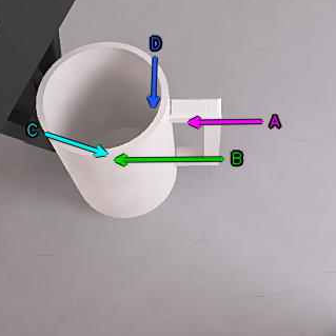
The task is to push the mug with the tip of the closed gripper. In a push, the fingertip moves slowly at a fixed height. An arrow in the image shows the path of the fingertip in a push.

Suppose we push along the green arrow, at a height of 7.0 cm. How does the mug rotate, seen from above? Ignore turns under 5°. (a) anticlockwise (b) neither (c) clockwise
c
